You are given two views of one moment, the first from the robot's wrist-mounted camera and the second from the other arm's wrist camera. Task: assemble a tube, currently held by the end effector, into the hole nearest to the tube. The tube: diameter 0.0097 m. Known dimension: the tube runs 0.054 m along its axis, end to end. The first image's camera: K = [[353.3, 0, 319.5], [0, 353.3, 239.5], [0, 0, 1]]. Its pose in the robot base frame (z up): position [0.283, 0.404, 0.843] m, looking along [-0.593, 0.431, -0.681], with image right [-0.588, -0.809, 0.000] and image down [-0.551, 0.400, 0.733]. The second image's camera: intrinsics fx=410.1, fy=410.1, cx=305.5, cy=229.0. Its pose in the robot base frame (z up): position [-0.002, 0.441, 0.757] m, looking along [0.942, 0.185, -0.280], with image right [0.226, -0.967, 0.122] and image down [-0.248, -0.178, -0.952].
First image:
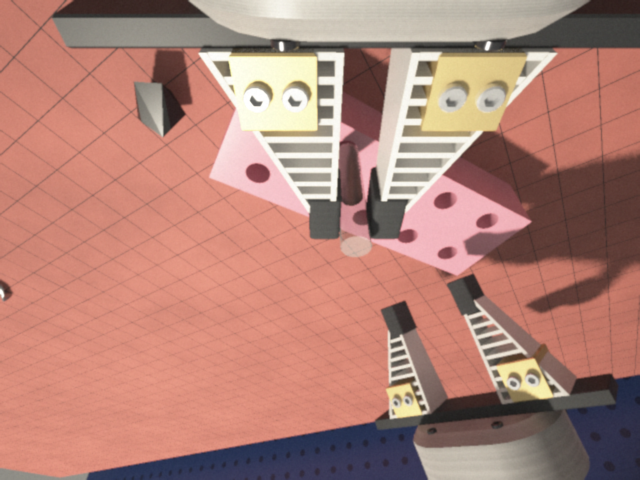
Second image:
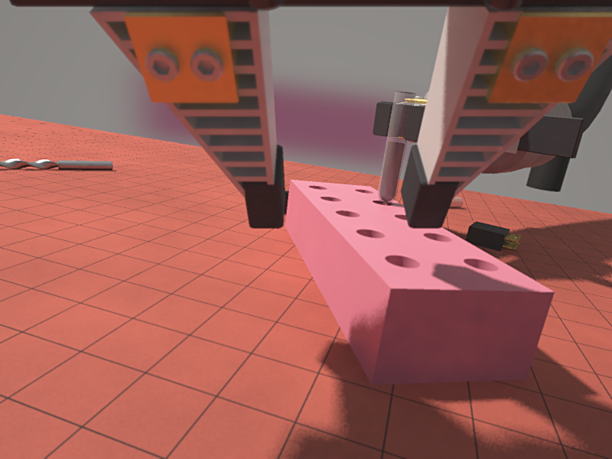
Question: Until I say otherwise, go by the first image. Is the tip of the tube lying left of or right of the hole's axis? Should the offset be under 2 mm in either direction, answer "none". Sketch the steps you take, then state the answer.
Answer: Leading end at (347, 149), hole at (345, 151)
Gap along the axis ≈ 0.1 mm
Pushed straight in, it lands at (347, 148)
Its miss has a component of 2.1 px right
Scale that way ≈ 2.41 px/mm
Offset = 2.1 / 2.41 = 0.9 mm
So: none

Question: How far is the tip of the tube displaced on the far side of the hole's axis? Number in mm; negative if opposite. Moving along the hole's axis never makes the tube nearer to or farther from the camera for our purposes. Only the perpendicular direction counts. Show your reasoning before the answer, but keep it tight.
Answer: The first image: leading end at (347, 149), hole at (345, 151)
The second image: leading end at (385, 202), hole at (382, 202)
Let g be the gap along the axis, d the offset away from the first image's camera, and s the offset to the right in the first image
s ≈ 0.9 mm
In the first image it looks -1.1 mm out along the axis: 0.55 g + 0.84 d = -1.1
In the second image it looks 0.3 mm out along the axis: 0.98 g - 0.17 d - 0.09 s = 0.3
Solving: g = 0.1 mm, d = -1.4 mm
So: -1.4

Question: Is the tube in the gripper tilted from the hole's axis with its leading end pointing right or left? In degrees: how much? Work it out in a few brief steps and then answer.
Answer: Leading end at (347, 149)
50 mm back along its center line: (355, 236)
If it were straight, that would be at (355, 236)
The difference has a component of 0.0 px right
At about 3.16 px/mm, that's 0.0 / 3.16 = 0.0 mm
Its back end leans asin(0.0 / 50) = 0° that way
So: 0°
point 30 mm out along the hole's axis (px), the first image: (349, 198)
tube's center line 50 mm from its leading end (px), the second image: (403, 102)
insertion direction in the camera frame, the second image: [-0.12, 0.95, 0.28]
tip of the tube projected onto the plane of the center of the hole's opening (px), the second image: (385, 203)

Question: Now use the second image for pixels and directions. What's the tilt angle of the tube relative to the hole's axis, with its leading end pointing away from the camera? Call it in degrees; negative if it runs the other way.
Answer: 0
